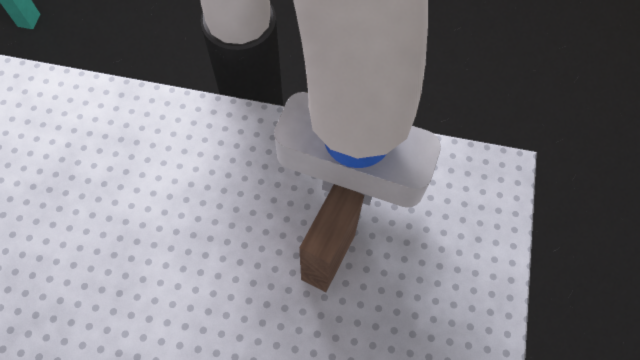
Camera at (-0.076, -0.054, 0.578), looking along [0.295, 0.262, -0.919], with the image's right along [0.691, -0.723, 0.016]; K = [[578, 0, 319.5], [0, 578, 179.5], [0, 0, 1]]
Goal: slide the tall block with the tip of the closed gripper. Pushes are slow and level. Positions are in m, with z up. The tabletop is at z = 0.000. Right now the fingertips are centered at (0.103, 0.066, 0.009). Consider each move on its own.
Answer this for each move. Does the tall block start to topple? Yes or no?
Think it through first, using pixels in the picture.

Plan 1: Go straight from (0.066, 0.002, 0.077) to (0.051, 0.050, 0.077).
Center of mass: (330, 241)
Path: (375, 256) to (325, 232)
The push is 0.077 m up, and the edge of the base is 0.014 m past the center of mass.
Tipping takes table friction over about 0.2, and most tables have more.
Answer: Yes

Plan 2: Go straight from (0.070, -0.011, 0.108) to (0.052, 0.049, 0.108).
Center of mass: (330, 241)
Path: (393, 253) to (327, 221)
The push is 0.108 m up, and the edge of the base is 0.014 m past the center of mass.
Tipping takes table friction over about 0.1, and most tables have more.
Answer: Yes
